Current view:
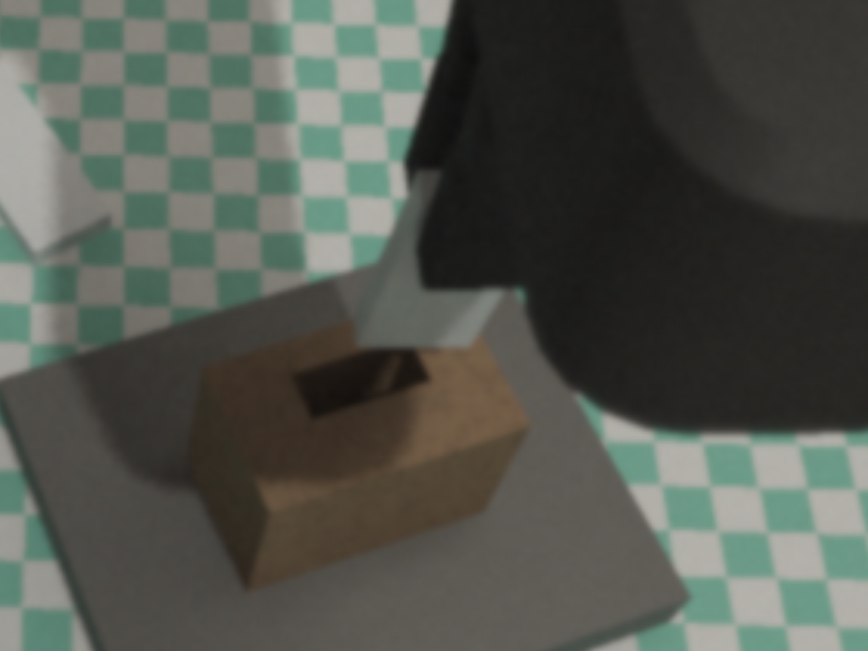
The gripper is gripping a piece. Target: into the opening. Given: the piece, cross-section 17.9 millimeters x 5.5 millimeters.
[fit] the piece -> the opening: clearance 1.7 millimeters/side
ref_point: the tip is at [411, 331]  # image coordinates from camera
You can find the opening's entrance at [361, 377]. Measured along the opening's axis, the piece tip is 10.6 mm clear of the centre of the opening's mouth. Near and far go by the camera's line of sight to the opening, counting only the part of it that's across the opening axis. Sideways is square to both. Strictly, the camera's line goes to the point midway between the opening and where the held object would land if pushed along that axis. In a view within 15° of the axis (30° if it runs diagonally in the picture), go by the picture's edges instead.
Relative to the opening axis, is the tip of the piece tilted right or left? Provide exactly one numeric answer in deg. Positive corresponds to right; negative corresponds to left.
-3
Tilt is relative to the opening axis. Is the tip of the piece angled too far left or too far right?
Too far left
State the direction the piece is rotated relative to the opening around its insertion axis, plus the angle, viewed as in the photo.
clockwise, 19°
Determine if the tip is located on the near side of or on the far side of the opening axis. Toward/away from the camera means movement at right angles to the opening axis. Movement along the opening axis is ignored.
far side
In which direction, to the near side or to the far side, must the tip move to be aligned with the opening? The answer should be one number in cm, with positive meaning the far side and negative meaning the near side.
-0.46
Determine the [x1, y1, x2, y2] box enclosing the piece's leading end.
[352, 315, 469, 347]
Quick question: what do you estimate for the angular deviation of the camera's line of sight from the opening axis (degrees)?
31°
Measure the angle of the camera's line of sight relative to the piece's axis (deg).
29°
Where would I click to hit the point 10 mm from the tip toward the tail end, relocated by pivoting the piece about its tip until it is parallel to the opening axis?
[423, 297]
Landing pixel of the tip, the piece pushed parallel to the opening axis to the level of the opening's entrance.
[398, 364]
